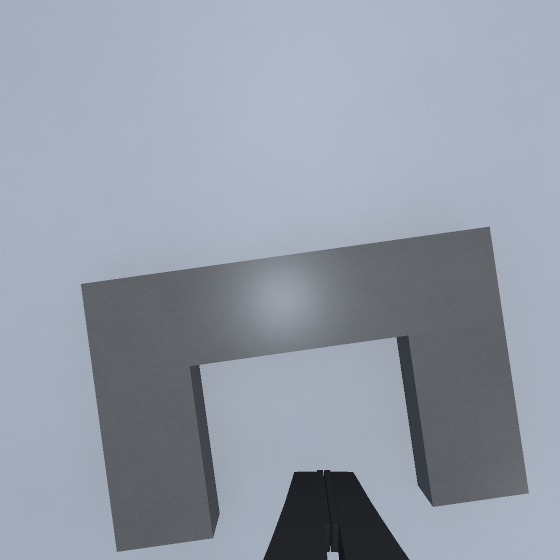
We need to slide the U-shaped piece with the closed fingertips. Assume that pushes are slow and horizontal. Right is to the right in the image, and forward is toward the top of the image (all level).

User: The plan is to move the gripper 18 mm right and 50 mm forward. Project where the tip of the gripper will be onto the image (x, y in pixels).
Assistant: (404, 258)

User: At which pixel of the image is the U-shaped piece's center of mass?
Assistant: (299, 359)

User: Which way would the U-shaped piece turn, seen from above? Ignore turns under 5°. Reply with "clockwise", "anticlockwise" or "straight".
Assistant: anticlockwise
